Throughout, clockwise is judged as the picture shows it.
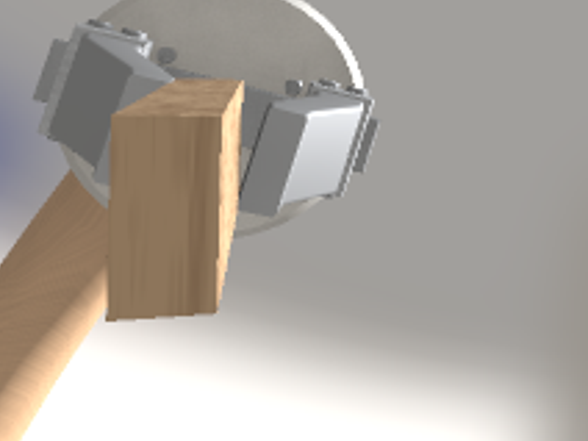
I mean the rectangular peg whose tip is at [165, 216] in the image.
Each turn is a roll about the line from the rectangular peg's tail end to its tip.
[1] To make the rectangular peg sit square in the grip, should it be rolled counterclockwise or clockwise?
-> clockwise

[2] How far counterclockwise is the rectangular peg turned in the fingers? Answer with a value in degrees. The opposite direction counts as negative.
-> +15
